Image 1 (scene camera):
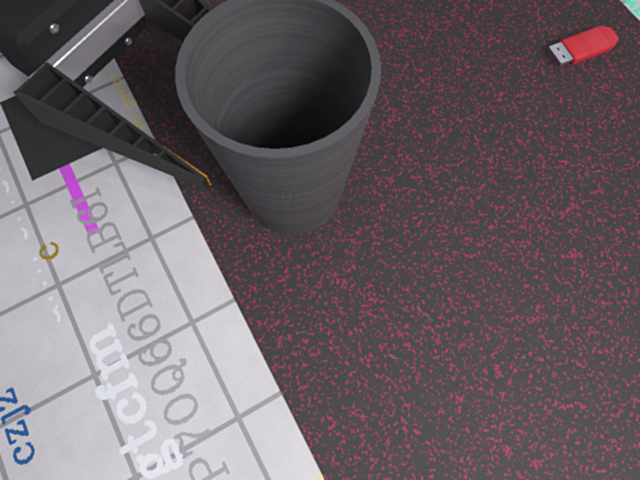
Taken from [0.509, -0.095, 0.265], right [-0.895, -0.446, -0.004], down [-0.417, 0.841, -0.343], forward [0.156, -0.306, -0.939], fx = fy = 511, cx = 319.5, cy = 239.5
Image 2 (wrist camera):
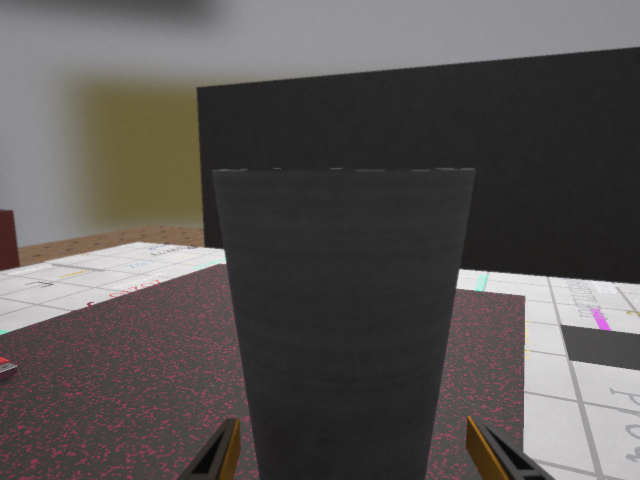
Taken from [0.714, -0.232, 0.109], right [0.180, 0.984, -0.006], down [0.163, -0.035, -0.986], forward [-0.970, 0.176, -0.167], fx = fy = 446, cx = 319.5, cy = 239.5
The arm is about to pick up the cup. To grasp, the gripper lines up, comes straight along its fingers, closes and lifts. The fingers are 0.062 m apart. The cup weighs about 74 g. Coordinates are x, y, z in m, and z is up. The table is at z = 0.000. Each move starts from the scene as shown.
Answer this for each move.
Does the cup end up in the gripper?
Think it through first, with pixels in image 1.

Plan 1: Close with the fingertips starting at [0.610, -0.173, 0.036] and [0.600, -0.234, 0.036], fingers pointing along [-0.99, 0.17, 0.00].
Open fingertips: [209, 180] and [284, 95]
Their height above the table: 0.036 m
Way in: clear.
The fingers overlap it by 0.006 m from their tips.
They only catch its edge, so the first finger pushes it aside.
Answer: No

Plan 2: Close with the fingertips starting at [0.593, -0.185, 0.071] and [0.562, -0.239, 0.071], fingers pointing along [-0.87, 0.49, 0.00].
Open fingertips: [241, 138] and [357, 72]
Their height above the table: 0.071 m
Way in: a finger hits the cup at [211, 94].
Answer: No
